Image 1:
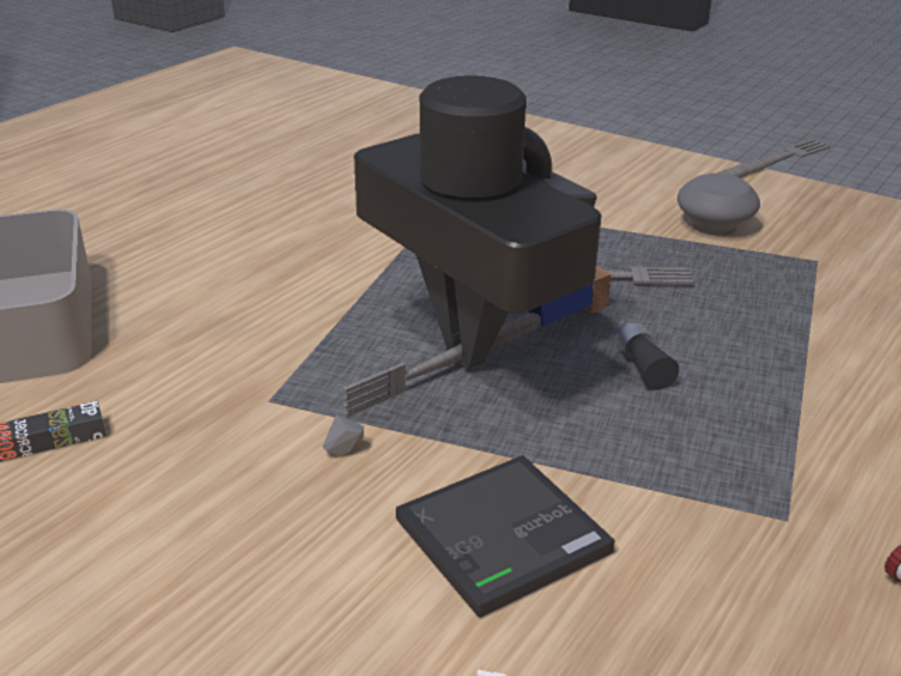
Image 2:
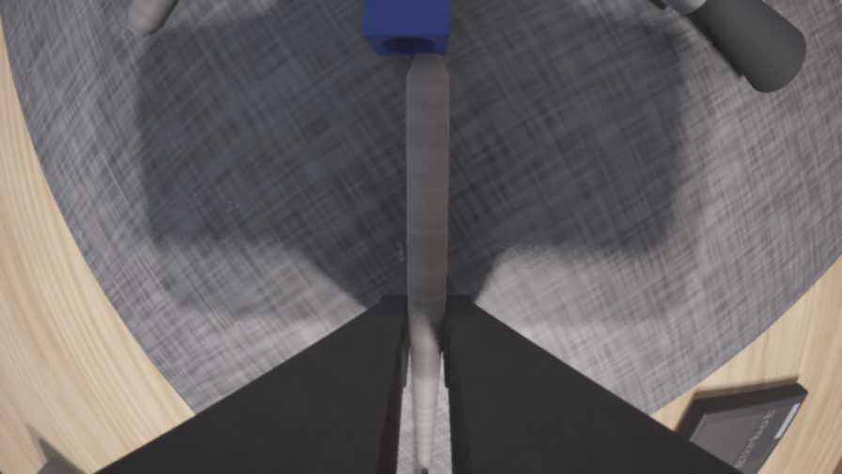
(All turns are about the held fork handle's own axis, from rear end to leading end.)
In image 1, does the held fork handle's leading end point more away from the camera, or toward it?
away
